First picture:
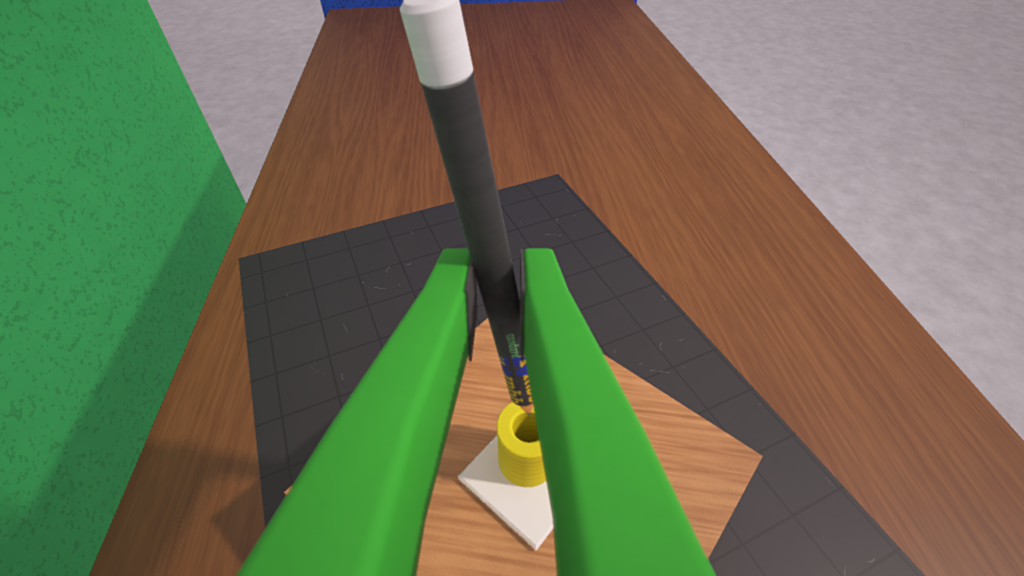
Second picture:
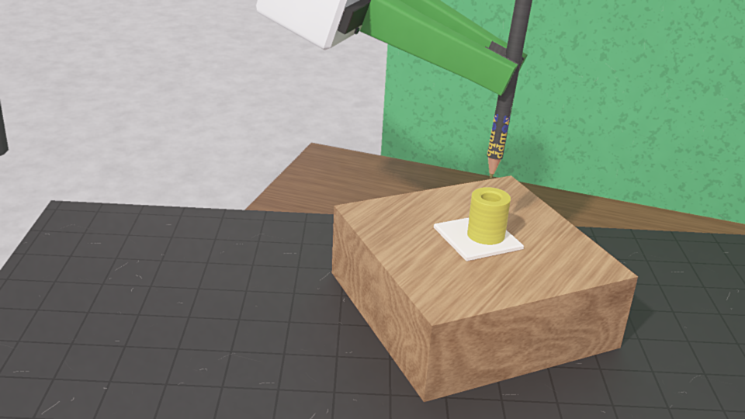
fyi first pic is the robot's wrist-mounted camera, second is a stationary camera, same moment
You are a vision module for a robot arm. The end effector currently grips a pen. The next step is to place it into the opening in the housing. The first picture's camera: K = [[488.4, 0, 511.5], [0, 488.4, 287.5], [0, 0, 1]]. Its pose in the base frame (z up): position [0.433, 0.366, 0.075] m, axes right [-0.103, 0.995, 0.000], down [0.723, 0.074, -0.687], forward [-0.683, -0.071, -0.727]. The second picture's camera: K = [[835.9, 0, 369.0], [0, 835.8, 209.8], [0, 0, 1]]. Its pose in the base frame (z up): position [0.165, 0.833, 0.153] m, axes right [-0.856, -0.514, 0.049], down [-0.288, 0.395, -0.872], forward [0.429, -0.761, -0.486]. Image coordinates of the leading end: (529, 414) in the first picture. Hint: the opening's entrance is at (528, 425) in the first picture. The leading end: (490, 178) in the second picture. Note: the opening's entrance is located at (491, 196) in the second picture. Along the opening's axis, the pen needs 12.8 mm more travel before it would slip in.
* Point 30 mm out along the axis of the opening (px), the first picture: (530, 385)
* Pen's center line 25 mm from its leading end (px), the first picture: (520, 378)
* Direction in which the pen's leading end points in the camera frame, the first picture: [0.15, 0.69, 0.71]
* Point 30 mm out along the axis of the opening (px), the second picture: (496, 155)
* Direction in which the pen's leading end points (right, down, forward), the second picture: [-0.12, 0.92, 0.37]
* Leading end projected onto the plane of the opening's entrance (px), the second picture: (488, 195)
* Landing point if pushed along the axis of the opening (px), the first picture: (528, 430)

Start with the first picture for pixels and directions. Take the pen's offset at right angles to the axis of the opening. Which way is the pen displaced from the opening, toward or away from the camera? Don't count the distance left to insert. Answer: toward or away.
toward

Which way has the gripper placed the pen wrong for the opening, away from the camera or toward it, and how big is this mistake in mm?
Toward the camera, 2.0 mm.

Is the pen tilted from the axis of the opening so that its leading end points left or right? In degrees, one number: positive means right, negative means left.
+8

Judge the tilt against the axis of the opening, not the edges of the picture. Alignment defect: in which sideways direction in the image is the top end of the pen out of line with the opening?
Left
